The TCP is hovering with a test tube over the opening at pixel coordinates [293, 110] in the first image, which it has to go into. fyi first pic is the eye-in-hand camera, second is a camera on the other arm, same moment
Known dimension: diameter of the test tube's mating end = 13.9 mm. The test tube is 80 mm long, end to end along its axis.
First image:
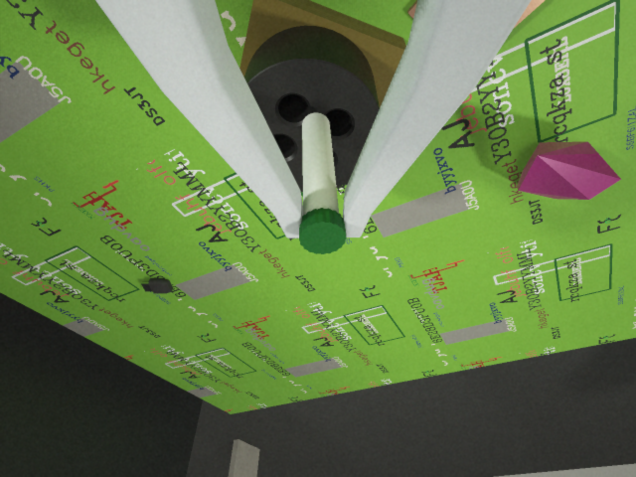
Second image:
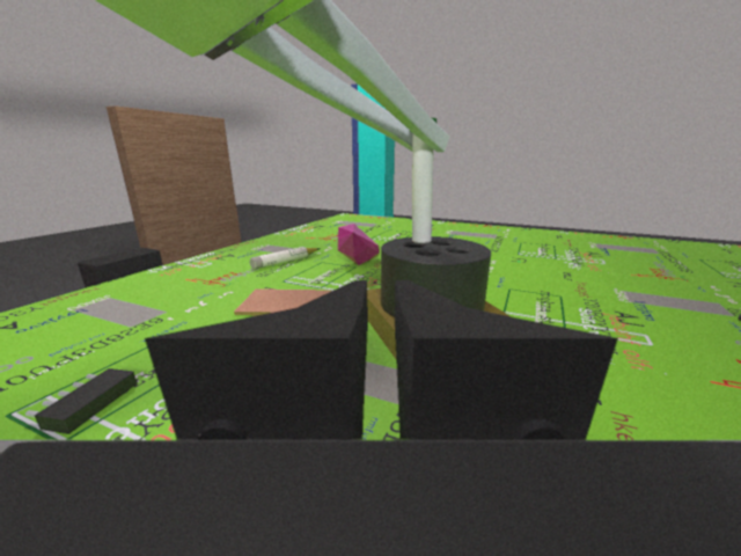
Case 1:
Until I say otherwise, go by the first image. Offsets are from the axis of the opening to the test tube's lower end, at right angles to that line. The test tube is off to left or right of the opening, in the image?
Right
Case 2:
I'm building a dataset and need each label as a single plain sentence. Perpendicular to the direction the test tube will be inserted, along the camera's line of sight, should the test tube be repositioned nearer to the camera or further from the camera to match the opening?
It should be repositioned nearer to the camera.
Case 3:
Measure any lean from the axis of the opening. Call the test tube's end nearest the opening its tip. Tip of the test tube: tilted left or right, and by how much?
Left by 3°
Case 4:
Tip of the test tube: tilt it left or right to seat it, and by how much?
Right by 3°
